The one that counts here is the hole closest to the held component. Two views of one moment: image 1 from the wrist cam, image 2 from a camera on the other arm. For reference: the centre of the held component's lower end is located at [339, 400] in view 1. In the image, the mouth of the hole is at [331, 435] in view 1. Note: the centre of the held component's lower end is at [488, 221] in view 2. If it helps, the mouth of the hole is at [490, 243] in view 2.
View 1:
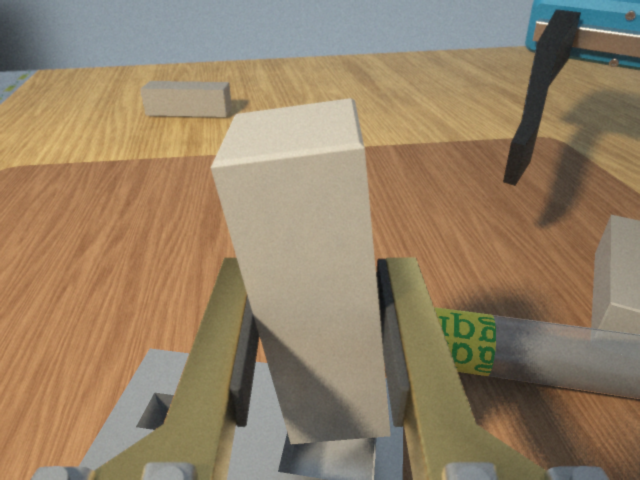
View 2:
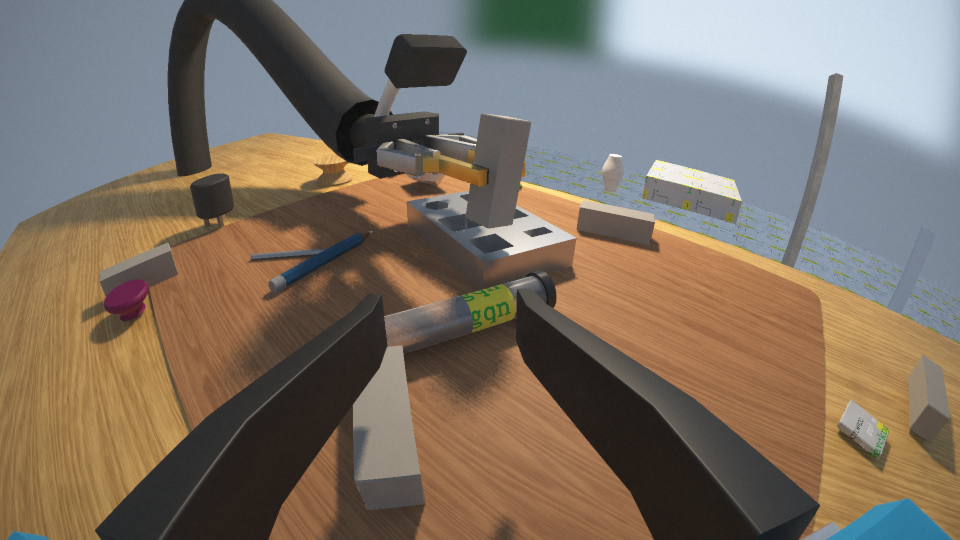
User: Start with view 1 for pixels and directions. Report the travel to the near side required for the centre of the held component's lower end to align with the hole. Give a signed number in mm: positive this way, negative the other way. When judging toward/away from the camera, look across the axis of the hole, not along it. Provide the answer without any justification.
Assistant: -1
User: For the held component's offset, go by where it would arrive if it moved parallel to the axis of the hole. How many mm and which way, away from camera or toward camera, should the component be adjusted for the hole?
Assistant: 1 mm away from the camera.
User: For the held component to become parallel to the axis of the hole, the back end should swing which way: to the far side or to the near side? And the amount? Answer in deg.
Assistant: 0.5° to the near side
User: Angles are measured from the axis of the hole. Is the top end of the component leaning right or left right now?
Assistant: Left
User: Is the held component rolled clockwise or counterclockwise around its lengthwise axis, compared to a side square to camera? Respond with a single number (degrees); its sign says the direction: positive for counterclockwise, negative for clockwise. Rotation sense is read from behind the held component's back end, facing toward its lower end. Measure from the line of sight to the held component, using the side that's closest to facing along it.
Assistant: -6.6
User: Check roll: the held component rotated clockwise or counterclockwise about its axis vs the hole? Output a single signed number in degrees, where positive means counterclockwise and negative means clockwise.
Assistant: 8.9
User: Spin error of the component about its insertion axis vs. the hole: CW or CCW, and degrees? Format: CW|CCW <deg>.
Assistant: CCW 8.9
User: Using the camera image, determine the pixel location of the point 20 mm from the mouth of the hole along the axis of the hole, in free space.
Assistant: [332, 390]
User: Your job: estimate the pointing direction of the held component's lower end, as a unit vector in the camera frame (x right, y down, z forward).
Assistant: [0.14, 0.83, 0.55]
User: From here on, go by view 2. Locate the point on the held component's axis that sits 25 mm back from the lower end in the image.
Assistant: [494, 188]
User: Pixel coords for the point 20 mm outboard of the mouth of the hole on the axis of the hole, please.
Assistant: [491, 218]
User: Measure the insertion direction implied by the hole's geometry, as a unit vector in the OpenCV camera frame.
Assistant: [-0.04, 0.86, 0.50]
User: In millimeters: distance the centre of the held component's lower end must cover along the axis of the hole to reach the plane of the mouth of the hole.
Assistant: 17 mm
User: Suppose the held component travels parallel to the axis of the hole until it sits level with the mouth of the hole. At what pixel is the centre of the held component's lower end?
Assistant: [487, 243]
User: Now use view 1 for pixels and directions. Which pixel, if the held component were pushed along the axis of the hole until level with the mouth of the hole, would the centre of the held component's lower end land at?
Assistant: [337, 438]
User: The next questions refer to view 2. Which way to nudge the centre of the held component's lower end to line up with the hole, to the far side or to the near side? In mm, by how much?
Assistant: 1 mm to the far side
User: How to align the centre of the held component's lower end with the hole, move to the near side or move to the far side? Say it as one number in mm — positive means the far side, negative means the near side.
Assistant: 1
